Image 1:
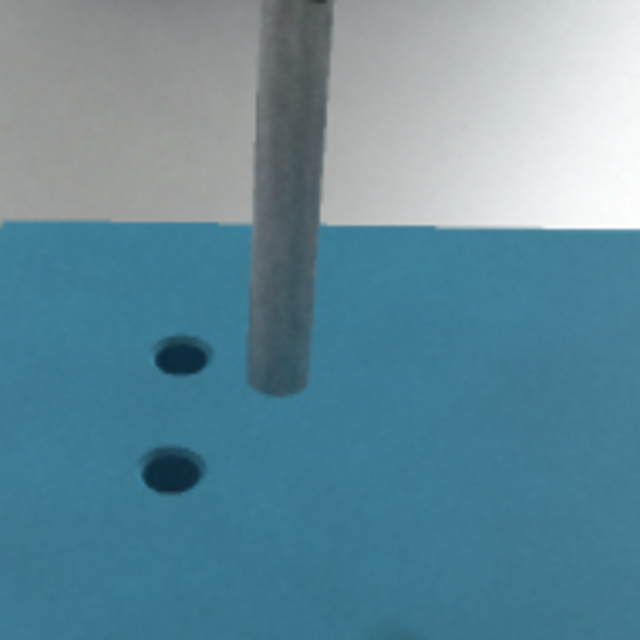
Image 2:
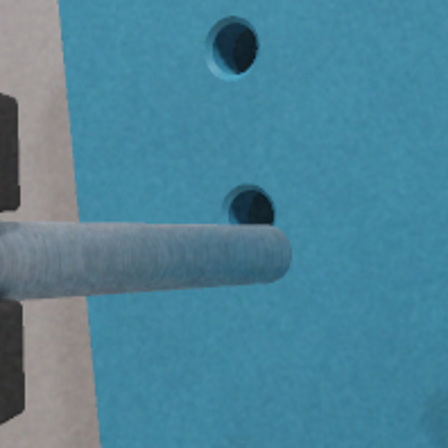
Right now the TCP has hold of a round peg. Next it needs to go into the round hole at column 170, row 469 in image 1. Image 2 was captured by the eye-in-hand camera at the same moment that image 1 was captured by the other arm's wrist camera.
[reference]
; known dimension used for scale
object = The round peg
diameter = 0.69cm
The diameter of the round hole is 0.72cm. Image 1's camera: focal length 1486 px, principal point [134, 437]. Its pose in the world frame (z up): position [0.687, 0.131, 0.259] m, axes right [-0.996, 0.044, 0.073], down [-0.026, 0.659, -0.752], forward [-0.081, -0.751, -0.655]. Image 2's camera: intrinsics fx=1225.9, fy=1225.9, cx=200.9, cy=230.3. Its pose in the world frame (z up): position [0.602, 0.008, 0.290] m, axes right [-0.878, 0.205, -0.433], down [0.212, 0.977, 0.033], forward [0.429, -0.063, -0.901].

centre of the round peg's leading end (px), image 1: [277, 378]
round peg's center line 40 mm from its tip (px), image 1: [295, 35]
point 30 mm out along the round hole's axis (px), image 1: [166, 265]
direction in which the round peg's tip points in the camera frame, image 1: [0.02, 0.79, 0.62]
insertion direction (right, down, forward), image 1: [0.03, 0.76, 0.65]
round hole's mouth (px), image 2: [247, 216]
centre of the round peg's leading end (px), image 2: [265, 254]
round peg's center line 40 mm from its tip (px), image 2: [56, 259]
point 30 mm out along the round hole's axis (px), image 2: [120, 224]
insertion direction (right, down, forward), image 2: [0.52, -0.04, 0.85]
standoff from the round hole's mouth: 18.7 mm
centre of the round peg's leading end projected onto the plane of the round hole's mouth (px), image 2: [334, 246]
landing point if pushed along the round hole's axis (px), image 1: [272, 501]

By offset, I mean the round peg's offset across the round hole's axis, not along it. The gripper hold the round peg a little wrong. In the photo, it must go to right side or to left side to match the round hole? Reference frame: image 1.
Left side

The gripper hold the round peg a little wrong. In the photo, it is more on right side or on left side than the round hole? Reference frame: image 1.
Right side

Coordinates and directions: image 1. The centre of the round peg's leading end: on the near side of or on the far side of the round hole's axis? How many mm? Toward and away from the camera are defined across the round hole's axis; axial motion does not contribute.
near side, 5.5 mm

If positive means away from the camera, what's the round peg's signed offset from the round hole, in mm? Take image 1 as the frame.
-5.5 mm

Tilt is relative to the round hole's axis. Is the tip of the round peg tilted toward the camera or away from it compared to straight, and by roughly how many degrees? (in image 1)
Toward the camera, 3°

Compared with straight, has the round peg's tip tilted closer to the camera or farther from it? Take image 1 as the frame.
Closer to the camera.

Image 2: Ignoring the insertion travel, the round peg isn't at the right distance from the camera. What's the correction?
Move it farther from the camera.

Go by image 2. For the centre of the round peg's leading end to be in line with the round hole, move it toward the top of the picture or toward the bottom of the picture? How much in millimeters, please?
up, 5.0 mm
